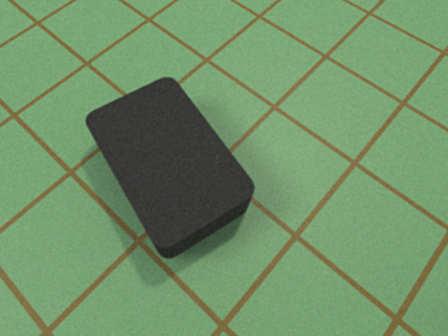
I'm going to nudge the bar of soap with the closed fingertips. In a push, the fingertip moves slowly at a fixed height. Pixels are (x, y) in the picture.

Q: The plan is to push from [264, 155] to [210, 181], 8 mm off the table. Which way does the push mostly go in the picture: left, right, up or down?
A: left

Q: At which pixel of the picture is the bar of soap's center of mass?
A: [167, 162]

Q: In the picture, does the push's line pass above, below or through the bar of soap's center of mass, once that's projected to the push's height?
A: Below it

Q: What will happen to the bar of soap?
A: It slides, and turns clockwise by about 15° (seen from above).
